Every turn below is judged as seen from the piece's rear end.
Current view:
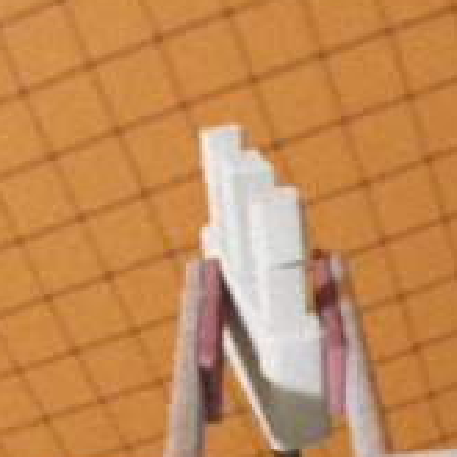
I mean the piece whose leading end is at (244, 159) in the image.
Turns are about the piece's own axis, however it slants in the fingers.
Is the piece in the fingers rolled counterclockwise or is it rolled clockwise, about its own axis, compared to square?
clockwise
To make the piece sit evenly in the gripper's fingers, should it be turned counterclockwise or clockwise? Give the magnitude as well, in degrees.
14° counterclockwise
